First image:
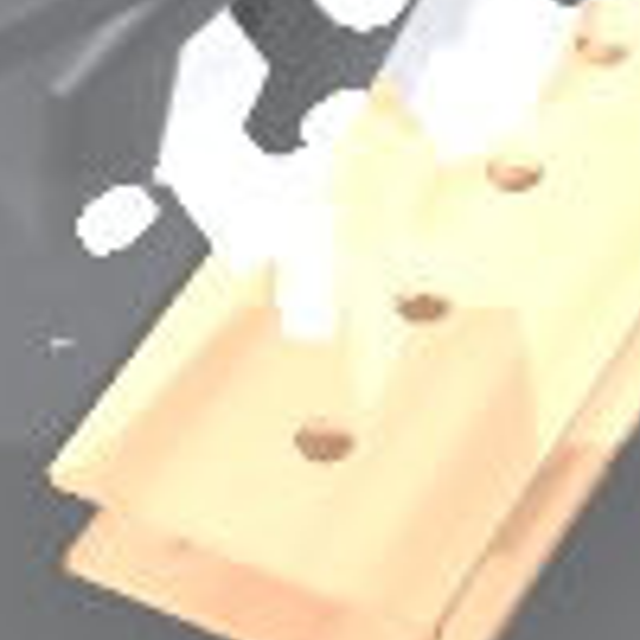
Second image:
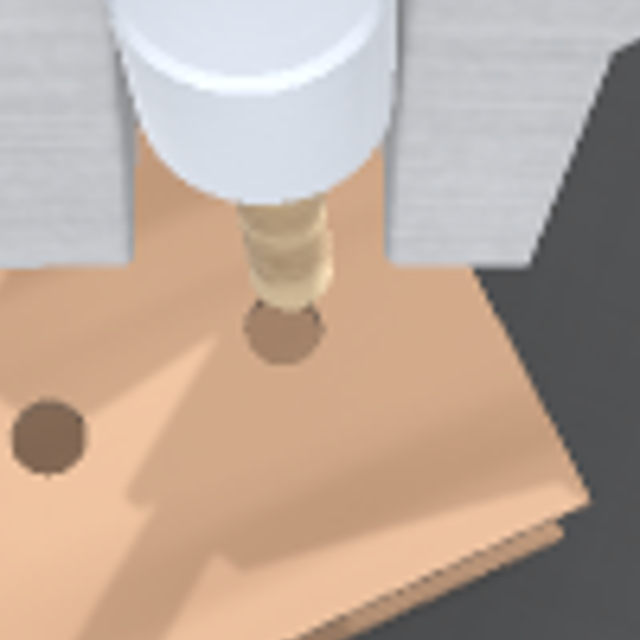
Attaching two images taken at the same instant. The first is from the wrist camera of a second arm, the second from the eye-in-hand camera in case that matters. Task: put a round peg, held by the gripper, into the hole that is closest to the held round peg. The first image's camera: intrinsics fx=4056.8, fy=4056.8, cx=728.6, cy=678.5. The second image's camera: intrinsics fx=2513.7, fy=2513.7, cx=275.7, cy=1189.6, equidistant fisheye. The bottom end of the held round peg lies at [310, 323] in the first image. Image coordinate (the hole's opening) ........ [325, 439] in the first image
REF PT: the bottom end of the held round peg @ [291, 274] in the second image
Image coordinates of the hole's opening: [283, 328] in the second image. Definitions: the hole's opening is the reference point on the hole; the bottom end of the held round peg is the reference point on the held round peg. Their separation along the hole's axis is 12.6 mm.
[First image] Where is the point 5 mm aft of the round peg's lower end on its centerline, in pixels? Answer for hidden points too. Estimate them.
[309, 274]

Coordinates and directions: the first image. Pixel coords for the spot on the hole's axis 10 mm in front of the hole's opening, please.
[316, 351]

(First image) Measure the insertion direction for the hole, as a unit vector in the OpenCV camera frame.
[-0.01, 0.58, 0.81]

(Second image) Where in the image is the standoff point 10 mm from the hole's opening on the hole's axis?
[289, 279]

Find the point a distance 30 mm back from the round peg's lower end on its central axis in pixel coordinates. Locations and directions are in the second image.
[262, 67]

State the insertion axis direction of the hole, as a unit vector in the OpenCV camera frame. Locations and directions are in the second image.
[-0.03, -0.07, 1.00]

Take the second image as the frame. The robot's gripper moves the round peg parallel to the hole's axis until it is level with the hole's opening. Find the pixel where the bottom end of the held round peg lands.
[282, 337]

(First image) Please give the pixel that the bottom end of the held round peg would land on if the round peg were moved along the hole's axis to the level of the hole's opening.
[322, 434]

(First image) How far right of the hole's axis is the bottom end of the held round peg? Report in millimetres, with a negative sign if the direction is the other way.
0

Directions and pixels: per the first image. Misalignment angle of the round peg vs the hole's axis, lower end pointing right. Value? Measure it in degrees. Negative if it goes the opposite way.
-3.8

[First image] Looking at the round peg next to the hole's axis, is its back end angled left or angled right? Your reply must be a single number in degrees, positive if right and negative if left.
3.8
